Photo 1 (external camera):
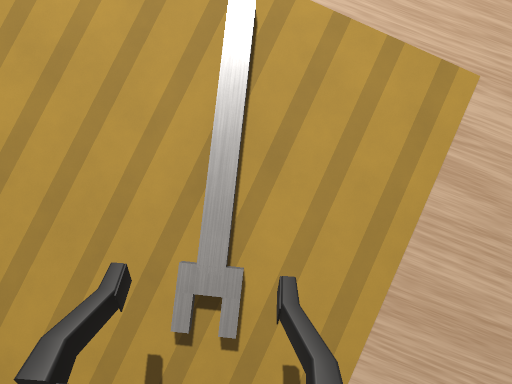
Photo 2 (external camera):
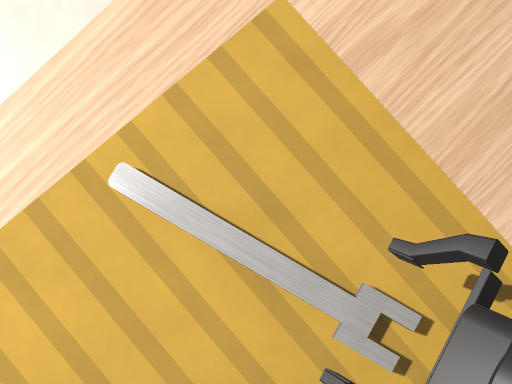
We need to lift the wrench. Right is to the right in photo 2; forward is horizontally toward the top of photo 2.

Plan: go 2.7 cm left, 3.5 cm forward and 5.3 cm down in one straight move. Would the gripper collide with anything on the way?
No.
